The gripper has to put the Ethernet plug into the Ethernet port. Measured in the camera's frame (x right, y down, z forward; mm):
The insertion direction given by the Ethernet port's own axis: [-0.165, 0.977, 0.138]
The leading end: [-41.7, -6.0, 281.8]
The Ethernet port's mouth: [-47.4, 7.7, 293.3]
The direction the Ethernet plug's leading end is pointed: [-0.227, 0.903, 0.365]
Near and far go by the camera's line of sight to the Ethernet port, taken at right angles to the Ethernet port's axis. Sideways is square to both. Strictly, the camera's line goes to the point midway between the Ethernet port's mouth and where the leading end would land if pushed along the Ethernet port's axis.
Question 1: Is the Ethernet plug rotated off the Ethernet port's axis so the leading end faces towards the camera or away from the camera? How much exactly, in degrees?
14° away
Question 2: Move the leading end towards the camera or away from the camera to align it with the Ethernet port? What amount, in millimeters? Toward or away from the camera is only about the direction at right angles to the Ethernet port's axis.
9.8 mm away
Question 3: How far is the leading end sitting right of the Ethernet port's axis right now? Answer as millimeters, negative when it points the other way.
1.9
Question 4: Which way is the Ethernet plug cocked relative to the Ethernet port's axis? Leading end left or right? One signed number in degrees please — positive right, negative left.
-2
